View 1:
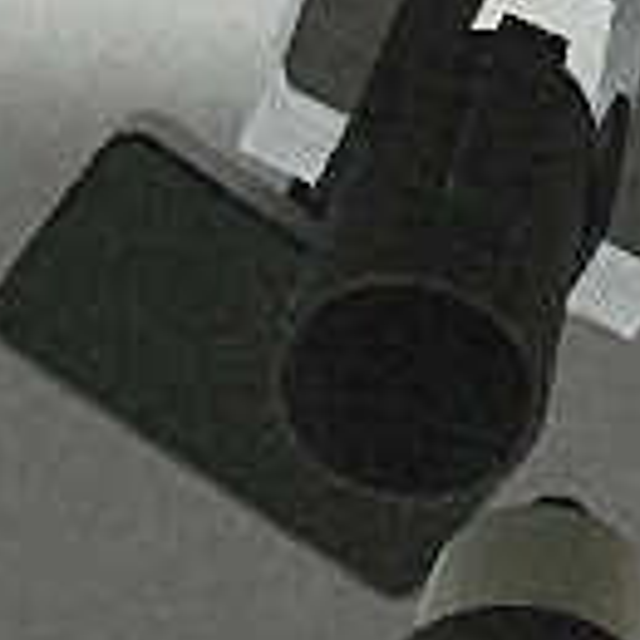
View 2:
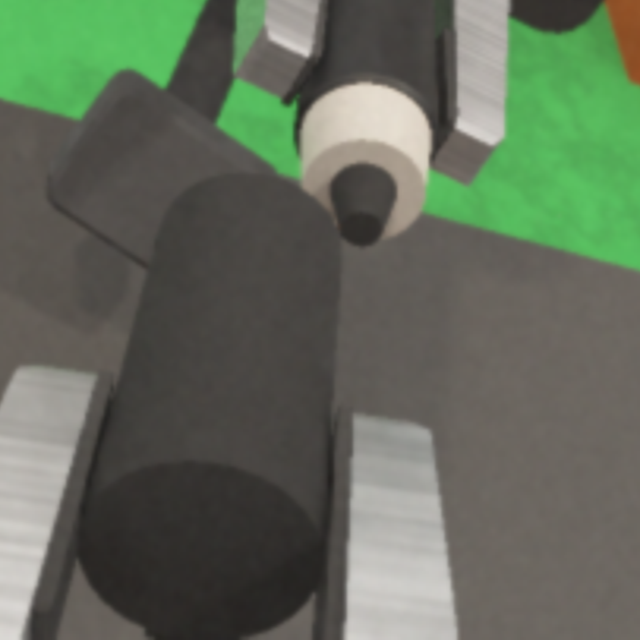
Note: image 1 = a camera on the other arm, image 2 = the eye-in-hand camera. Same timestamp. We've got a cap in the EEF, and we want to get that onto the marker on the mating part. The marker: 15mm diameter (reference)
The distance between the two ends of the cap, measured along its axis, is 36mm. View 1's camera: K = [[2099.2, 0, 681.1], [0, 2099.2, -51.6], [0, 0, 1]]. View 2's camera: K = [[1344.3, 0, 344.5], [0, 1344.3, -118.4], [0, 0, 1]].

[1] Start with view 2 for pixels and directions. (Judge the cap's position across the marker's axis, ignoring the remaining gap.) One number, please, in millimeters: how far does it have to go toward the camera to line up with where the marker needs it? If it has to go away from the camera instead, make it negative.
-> -2.2 mm

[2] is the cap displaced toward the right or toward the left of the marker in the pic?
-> toward the left
